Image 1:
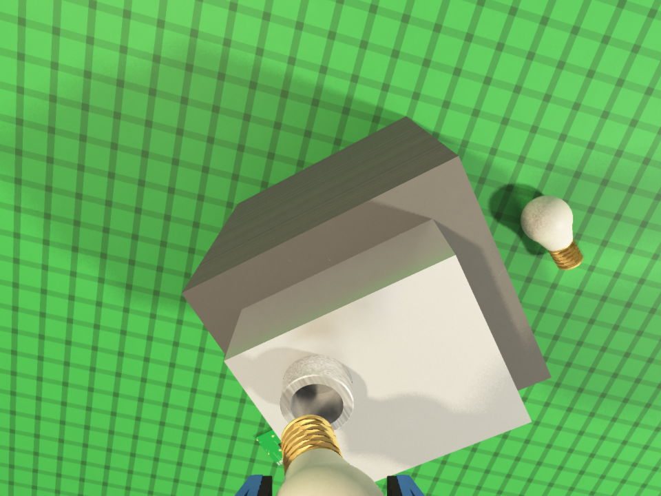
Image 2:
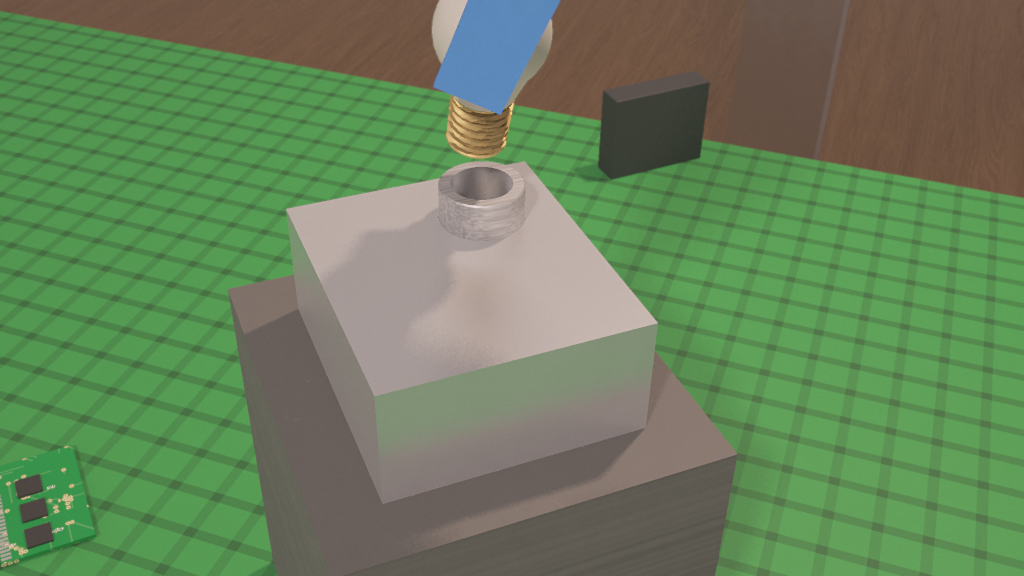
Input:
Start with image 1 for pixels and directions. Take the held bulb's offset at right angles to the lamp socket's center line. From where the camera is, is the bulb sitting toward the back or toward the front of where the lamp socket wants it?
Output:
back
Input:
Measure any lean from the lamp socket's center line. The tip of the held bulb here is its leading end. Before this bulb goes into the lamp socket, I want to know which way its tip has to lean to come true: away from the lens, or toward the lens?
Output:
Toward the lens
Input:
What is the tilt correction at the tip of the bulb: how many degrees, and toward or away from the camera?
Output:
9° toward the camera
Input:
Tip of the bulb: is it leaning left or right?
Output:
Left.
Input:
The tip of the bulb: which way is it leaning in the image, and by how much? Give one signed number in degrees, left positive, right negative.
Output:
11°
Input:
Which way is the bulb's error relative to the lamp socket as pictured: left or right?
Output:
Left
